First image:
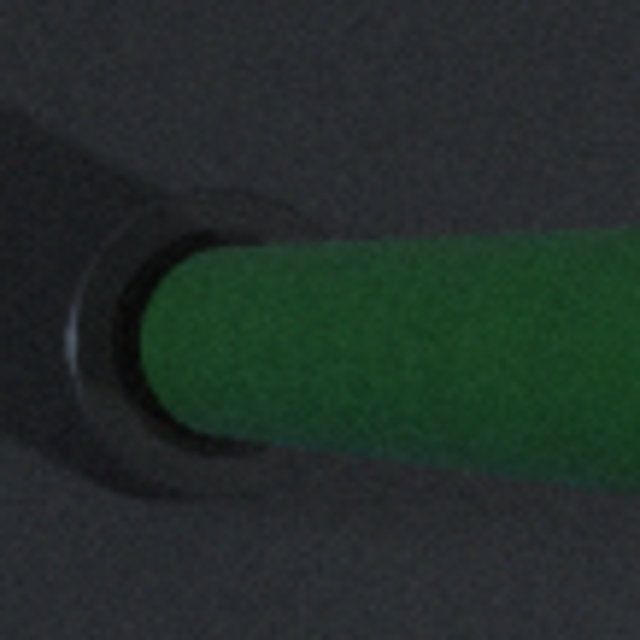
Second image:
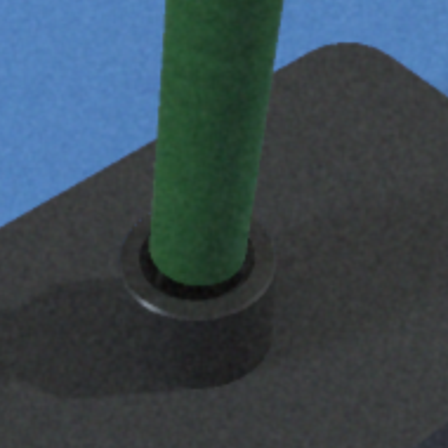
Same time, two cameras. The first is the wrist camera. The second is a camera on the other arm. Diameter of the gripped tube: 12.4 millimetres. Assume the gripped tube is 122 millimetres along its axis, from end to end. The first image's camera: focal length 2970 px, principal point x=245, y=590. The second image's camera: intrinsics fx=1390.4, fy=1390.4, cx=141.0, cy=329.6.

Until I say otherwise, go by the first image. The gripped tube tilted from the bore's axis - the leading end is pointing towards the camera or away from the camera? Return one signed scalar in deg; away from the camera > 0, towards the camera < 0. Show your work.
If it were straight, the gripped tube would be seen about 16° from end-on
It's seen about 19° from end-on
Its rear end leans 19 - 16 = 3° away from the camera, so its leading end points towards the camera
So: -3

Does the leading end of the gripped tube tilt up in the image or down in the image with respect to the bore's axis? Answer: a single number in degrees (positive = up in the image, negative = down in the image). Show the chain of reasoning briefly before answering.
Leading end at x=232, y=342
50 mm back along its center line: x=554, y=357
If it were straight, that would be at x=506, y=283
The difference has a component of 83.0 px down in the image
At about 20.4 px/mm, that's 83.0 / 20.4 = 4.1 mm
Its rear end leans asin(4.1 / 50) = 5° that way, so its leading end points up in the image
So: +5

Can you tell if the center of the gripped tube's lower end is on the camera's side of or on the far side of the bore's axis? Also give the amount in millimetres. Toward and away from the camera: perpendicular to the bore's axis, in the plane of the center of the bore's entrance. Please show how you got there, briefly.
The first image: leading end at x=232, y=342, bore at x=223, y=344
The second image: leading end at x=197, y=247, bore at x=197, y=256
Let g be the gap along the axis, d the offset away from the first image's camera, and s the offset downward in the first image
s ≈ 0.0 mm
In the first image it looks 0.6 mm out along the axis: 0.27 g + 0.96 d = 0.6
In the second image it looks 1.2 mm out along the axis: 0.67 g + 0.51 d - 0.54 s = 1.2
Solving: g = 1.7 mm, d = 0.2 mm
So: 0.2 mm to the far side
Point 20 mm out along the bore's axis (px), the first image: x=313, y=324
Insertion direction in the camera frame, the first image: [-0.27, -0.02, 0.96]
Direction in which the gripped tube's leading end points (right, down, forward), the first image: [-0.32, -0.09, 0.94]
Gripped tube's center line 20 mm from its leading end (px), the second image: x=209, y=138
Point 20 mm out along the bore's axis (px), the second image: x=194, y=144
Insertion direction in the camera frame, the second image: [0.04, 0.63, 0.78]
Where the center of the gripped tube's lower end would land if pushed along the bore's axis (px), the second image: x=198, y=256
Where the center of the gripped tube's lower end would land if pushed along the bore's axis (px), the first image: x=225, y=344
